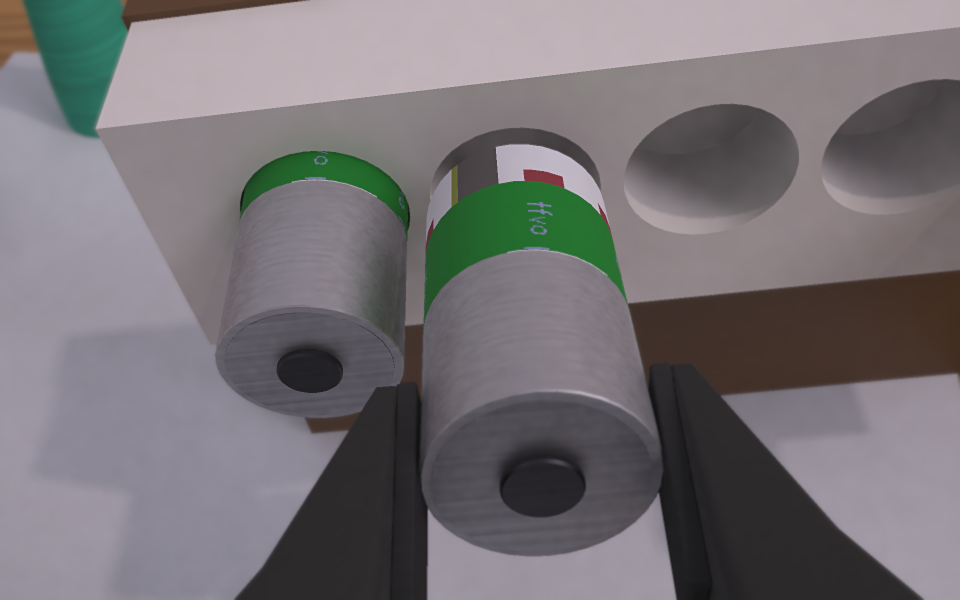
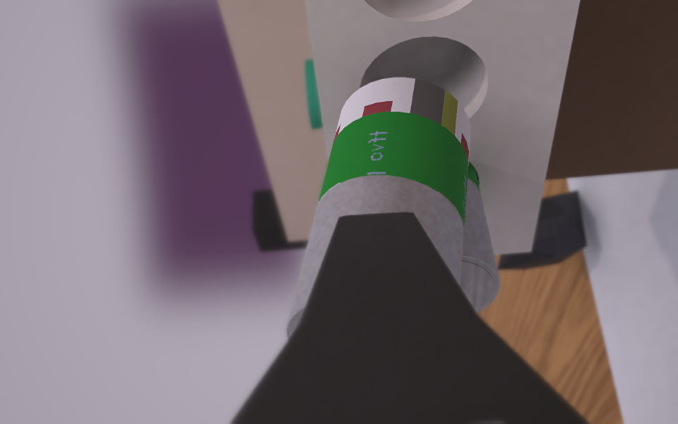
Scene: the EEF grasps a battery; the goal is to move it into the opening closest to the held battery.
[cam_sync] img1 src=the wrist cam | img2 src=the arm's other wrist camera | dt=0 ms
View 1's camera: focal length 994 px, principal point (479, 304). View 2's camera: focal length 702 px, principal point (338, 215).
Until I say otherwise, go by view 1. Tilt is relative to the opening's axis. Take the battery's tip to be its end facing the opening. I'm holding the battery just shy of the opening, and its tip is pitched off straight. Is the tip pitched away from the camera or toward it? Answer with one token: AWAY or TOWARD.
AWAY
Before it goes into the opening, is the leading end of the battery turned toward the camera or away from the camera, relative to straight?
away
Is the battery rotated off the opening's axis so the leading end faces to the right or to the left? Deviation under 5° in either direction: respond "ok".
ok
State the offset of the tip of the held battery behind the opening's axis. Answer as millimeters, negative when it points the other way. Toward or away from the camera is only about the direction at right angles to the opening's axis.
-5.0
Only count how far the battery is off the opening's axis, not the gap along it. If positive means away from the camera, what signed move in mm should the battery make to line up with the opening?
+5.0 mm
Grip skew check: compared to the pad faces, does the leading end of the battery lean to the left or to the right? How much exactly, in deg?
Left, 0.9°
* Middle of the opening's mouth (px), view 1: (515, 194)
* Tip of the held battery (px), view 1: (515, 222)
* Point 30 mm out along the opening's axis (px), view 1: (526, 345)
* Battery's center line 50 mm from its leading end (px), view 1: (542, 481)
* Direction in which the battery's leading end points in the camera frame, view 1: [-0.03, -0.61, 0.79]
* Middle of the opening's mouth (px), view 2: (423, 90)
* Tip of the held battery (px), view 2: (404, 129)
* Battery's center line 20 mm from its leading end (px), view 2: (392, 203)
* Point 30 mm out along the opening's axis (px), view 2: (441, 197)
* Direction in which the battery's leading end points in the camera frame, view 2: [0.17, -0.74, 0.65]
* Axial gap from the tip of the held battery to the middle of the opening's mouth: 11.1 mm
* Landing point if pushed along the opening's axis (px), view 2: (399, 93)
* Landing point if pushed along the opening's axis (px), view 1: (512, 170)
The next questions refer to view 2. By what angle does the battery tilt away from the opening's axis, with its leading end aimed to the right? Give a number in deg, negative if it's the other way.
+11.2
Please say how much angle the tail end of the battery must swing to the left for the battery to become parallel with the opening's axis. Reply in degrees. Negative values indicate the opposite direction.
-11.2
